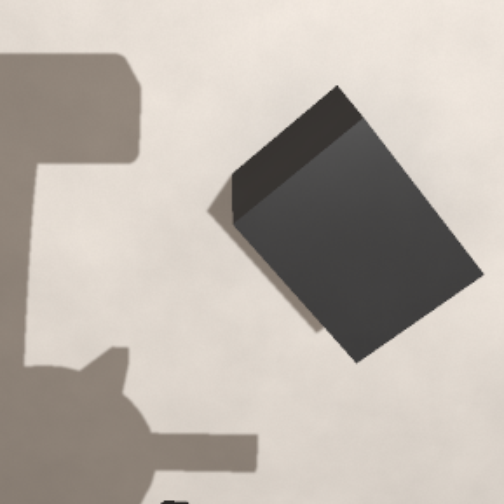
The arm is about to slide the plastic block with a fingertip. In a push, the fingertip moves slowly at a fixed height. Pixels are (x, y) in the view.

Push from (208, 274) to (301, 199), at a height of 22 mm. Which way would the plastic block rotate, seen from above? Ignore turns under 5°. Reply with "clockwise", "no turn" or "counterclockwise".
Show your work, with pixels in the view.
In the view, it goes mostly right.
The center of mass is at (346, 219). Projected to the push's height, it's at (342, 210).
The push's line passes above the center of mass.
Pushing right, above the center of mass, turns it clockwise.
Answer: clockwise
